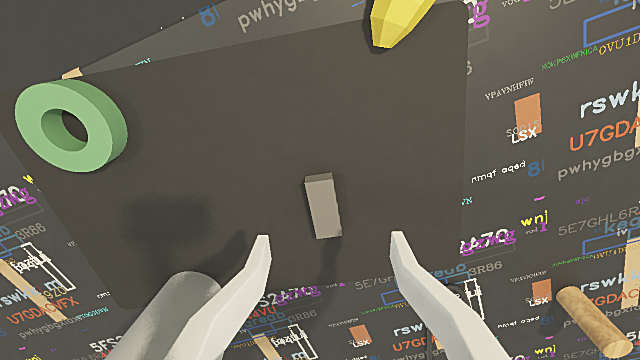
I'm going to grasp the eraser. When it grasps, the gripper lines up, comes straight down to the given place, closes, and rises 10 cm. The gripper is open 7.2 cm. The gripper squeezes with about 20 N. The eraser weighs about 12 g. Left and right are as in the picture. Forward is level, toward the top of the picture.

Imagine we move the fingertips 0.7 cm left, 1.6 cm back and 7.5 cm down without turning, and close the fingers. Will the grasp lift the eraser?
Yes.

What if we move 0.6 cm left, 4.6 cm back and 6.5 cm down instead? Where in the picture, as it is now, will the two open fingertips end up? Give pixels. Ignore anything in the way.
(279, 240) and (362, 238)

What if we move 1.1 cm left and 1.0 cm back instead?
(253, 260) and (371, 258)

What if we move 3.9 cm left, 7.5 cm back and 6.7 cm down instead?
(244, 264) and (323, 263)
